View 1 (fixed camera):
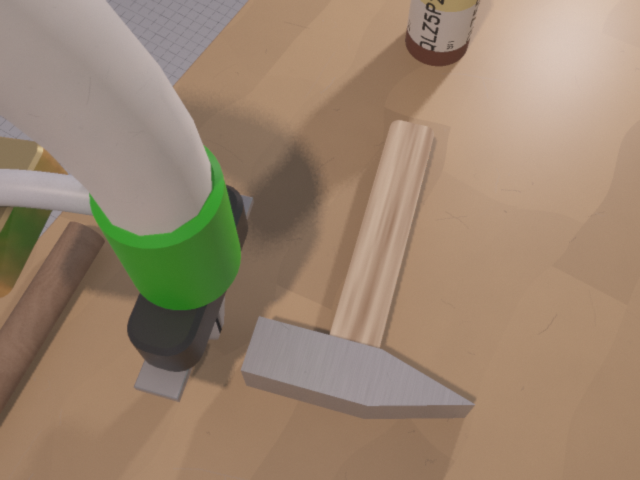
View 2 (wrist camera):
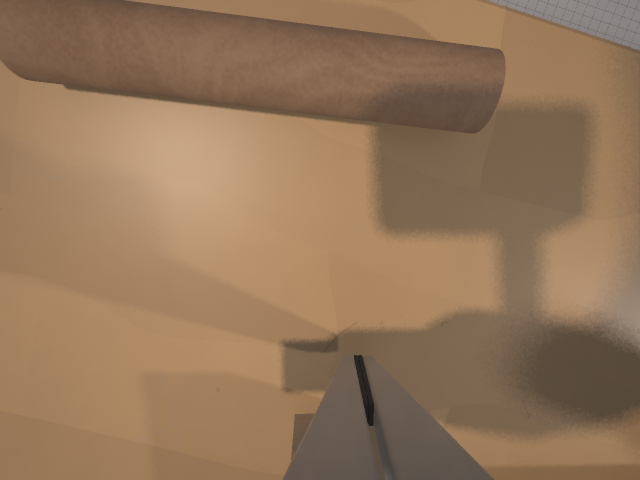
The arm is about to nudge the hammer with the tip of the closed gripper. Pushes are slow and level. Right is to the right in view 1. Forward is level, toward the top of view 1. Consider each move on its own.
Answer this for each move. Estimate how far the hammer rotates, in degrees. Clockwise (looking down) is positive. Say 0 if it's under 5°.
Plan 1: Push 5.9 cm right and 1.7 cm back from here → 0
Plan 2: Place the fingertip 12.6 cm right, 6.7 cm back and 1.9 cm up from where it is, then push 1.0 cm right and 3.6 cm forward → -17
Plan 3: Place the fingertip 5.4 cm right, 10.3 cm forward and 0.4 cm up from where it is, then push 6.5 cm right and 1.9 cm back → 15
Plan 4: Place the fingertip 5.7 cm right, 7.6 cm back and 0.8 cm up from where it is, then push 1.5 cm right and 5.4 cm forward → 0
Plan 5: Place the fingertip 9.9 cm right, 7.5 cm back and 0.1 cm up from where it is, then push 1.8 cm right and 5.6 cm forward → -35
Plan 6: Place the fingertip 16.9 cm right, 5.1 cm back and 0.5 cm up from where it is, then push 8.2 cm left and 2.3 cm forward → 6
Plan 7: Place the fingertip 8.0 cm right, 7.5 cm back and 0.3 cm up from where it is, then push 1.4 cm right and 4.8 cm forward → -34
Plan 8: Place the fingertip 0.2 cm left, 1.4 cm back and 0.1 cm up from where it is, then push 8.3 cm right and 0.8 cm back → 0
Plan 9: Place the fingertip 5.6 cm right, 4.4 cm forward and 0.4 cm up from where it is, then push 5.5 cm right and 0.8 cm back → 28
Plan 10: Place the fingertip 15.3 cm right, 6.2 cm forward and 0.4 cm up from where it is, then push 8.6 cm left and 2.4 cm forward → -28
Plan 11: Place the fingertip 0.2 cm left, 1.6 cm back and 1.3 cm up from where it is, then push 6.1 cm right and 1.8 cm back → -9
